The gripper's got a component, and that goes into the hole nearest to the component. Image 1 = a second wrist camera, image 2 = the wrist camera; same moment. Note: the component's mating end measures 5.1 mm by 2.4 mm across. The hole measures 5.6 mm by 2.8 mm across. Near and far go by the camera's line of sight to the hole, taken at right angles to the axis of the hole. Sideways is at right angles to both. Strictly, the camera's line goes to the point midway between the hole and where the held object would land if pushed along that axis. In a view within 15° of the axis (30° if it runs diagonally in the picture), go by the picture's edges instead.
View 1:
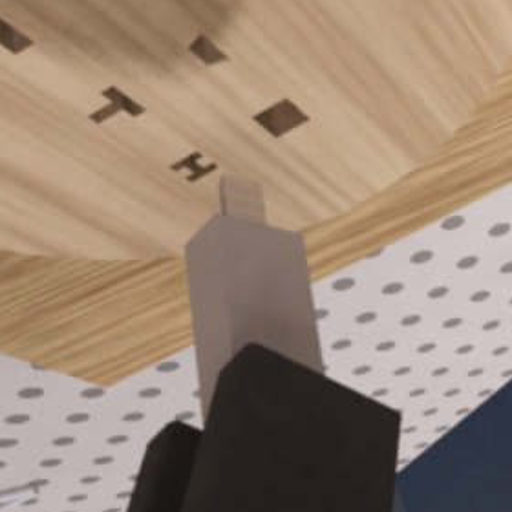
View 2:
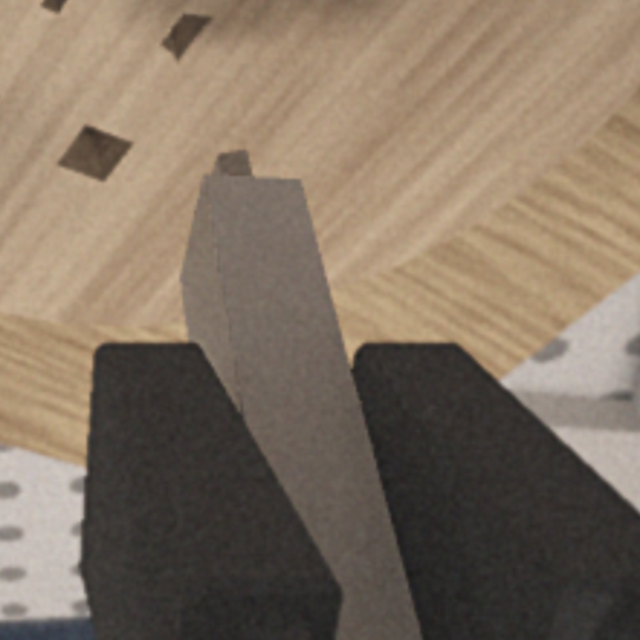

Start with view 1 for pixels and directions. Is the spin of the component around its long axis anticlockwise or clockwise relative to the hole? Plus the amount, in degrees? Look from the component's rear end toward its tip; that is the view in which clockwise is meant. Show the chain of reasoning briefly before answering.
Across its tip, its midline runs from (217, 177) to (255, 187)
Matched to the hole, that would run from (223, 173) to (249, 191)
So it's rolled about 25° anticlockwise
Answer: 25° anticlockwise
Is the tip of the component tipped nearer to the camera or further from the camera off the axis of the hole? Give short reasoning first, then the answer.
Tip at (236, 182)
10 mm back along its center line: (246, 254)
If it were straight, that would be at (252, 251)
The difference has a component of 2.5 px further from the camera
At about 4.79 px/mm, that's 2.5 / 4.79 = 0.5 mm
Its rear end leans asin(0.5 / 10) = 3° that way, so its tip points nearer to the camera
Answer: Nearer
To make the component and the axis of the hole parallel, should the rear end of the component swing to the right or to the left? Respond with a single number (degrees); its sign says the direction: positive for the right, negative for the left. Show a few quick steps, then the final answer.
Tip at (236, 182)
10 mm back along its center line: (246, 254)
If it were straight, that would be at (252, 251)
The difference has a component of 7.0 px to the left
At about 8.92 px/mm, that's 7.0 / 8.92 = 0.8 mm
Its rear end leans asin(0.8 / 10) = 5° that way, so its tip points to the right
Answer: +5
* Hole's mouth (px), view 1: (207, 52)
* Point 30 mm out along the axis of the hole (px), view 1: (251, 243)
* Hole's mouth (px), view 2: (183, 35)
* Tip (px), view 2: (226, 170)
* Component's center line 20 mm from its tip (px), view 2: (257, 335)
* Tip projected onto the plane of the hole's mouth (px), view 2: (183, 34)
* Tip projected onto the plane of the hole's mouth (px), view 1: (206, 52)
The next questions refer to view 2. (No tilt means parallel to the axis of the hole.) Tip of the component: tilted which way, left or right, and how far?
4° to the right
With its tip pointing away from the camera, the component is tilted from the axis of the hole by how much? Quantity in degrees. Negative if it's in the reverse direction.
+4
